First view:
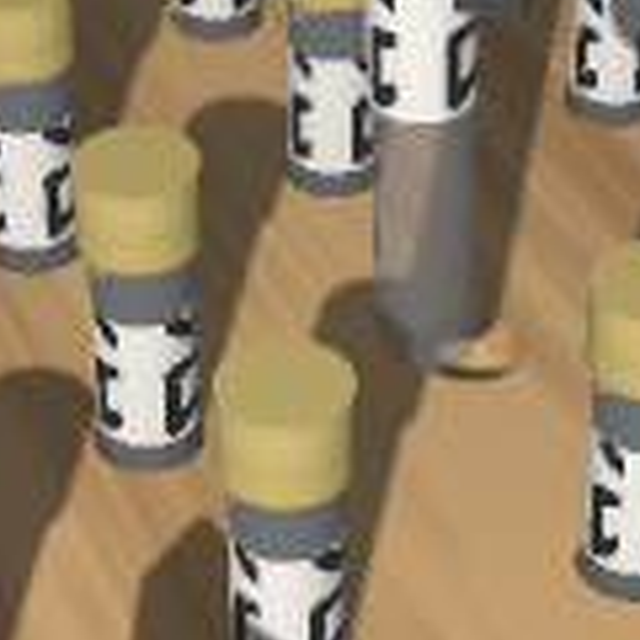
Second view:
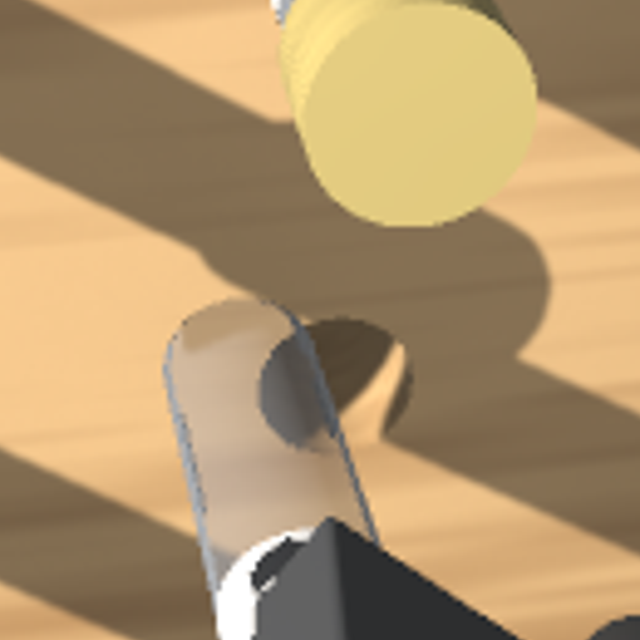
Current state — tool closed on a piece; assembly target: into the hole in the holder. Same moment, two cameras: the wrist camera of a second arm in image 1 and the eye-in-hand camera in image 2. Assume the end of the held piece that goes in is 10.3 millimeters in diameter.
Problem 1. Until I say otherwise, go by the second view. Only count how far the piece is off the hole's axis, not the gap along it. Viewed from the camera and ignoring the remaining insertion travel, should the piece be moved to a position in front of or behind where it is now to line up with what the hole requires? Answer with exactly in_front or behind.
behind
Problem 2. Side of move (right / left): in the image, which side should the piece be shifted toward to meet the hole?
Right
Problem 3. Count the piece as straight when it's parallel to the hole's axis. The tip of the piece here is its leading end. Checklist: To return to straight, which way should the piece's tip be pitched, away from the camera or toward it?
The tip should be pitched 2° toward the camera.
